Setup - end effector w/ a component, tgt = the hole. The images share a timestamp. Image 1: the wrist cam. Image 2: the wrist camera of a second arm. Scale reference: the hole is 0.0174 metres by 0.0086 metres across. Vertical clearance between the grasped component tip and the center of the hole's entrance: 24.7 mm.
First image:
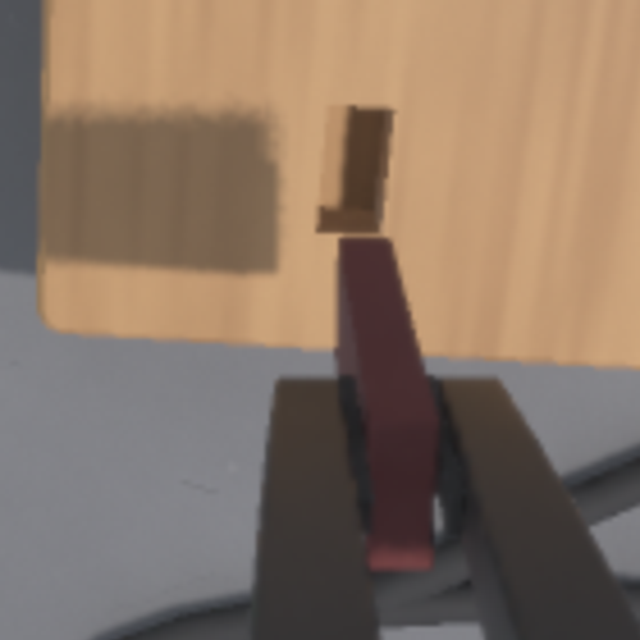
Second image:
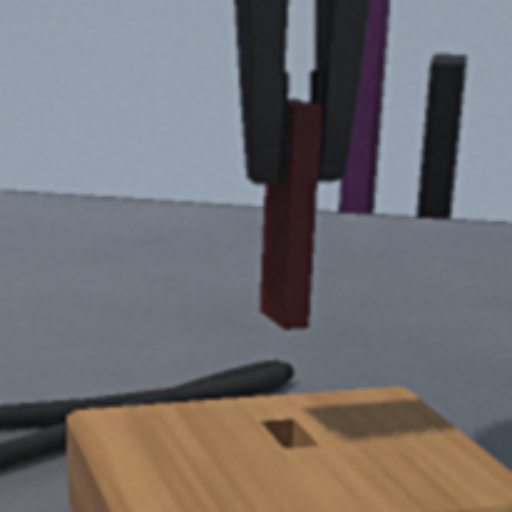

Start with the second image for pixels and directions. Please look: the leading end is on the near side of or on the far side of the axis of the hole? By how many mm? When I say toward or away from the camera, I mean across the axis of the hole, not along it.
7 mm to the far side
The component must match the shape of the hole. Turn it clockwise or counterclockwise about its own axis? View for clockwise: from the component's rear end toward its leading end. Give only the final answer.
Clockwise
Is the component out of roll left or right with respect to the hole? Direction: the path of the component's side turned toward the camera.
Right
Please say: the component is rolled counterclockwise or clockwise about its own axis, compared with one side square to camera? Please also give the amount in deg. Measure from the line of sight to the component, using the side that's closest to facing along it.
24° counterclockwise
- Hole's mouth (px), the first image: (354, 171)
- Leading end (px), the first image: (362, 297)
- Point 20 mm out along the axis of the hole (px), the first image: (366, 222)
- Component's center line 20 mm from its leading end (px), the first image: (375, 367)
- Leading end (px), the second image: (283, 320)
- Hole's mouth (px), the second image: (288, 433)
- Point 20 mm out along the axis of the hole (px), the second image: (293, 350)
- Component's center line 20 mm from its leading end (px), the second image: (288, 234)
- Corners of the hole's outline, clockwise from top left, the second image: (259, 421), (294, 418), (319, 445), (283, 448)
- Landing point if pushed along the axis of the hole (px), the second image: (278, 421)
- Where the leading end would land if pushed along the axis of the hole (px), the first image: (348, 227)
